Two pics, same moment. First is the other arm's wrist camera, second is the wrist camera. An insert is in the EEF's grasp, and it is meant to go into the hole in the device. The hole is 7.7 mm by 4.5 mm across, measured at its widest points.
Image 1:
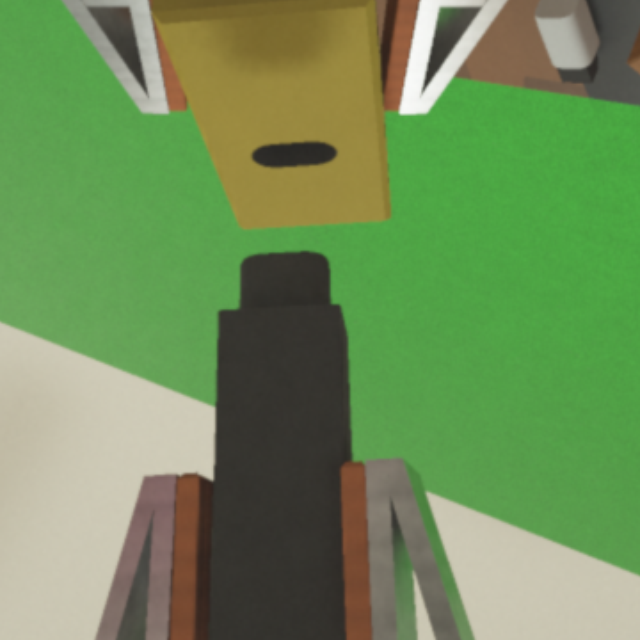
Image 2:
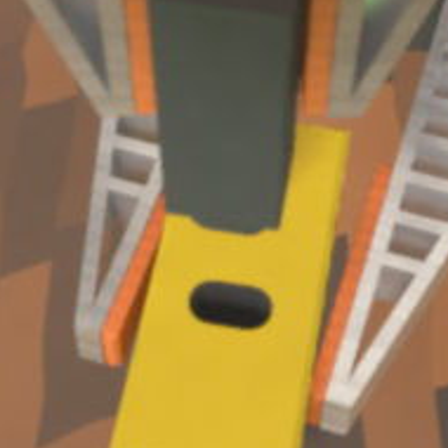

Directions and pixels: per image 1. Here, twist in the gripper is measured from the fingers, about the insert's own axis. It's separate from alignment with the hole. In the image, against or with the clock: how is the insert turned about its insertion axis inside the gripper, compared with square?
with the clock
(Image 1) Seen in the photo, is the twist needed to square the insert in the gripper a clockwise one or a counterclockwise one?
It's a counterclockwise twist.
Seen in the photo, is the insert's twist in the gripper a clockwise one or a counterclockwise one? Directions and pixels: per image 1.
It's a clockwise twist.
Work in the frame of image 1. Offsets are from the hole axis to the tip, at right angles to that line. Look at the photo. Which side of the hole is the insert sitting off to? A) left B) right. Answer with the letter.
A
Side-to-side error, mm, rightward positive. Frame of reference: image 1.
-1 mm
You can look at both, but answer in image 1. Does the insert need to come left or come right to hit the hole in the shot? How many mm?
Right, 1 mm
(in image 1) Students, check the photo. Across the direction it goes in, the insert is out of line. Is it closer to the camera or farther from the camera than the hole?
Closer
